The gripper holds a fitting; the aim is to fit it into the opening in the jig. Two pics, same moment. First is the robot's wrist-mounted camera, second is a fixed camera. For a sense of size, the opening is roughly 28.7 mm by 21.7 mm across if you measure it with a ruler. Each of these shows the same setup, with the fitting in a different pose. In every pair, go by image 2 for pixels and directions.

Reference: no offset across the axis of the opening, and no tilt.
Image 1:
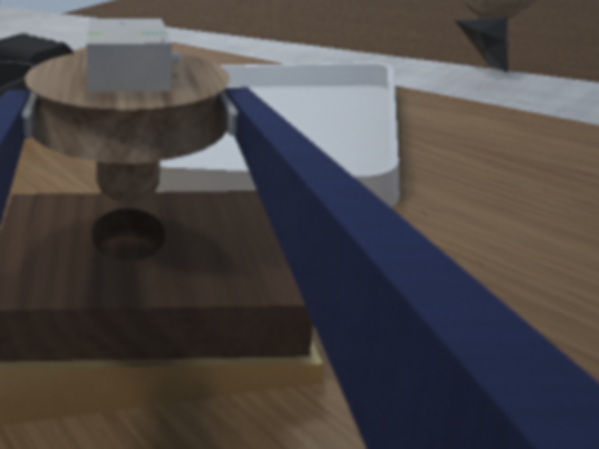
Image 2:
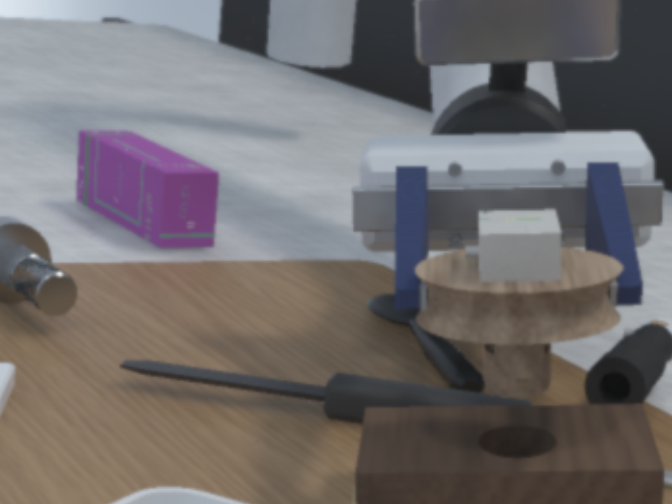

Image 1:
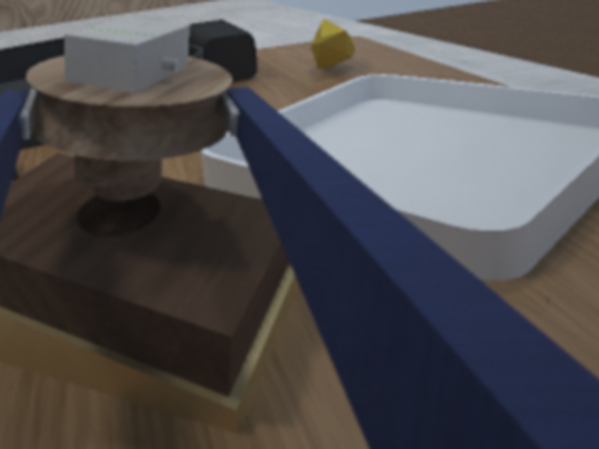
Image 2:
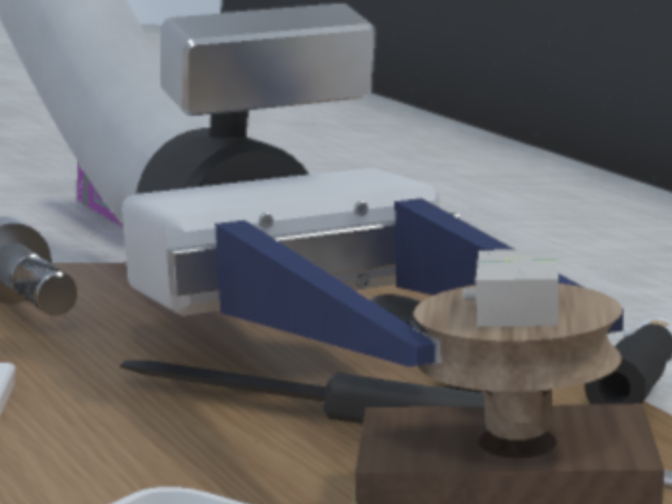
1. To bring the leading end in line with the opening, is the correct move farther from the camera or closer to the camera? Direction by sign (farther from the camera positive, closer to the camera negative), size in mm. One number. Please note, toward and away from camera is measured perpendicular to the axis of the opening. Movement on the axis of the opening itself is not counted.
4.8
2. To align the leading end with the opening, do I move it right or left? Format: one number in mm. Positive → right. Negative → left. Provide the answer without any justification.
-0.2
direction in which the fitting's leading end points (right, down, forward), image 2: [0.04, 0.90, 0.43]
